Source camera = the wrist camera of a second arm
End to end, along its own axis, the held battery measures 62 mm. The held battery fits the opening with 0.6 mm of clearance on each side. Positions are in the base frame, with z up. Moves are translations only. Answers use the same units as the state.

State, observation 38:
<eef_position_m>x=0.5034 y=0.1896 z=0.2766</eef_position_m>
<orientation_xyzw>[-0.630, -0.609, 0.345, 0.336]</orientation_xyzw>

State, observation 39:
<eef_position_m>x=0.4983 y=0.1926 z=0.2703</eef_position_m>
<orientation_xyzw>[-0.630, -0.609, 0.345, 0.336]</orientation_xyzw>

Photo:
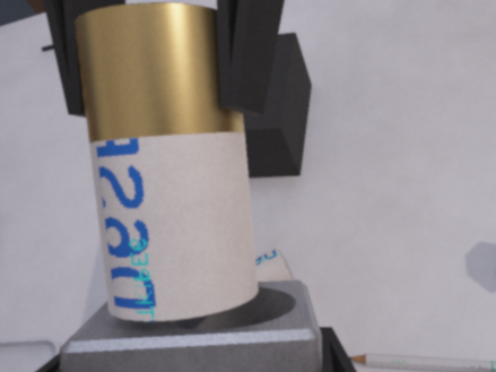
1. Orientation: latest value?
[-0.630, -0.609, 0.345, 0.336]

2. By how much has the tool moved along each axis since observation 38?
x=-0.0051 y=0.0030 z=-0.0063

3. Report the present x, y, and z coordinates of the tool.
x=0.4983 y=0.1926 z=0.2703
